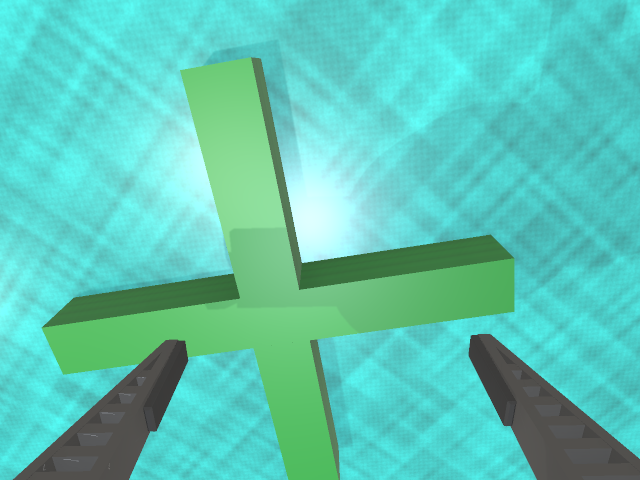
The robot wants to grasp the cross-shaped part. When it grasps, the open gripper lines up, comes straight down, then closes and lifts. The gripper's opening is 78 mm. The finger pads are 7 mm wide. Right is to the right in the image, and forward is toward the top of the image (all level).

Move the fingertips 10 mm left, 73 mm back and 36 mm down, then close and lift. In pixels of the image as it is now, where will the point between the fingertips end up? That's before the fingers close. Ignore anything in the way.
(300, 444)

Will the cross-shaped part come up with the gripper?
Yes
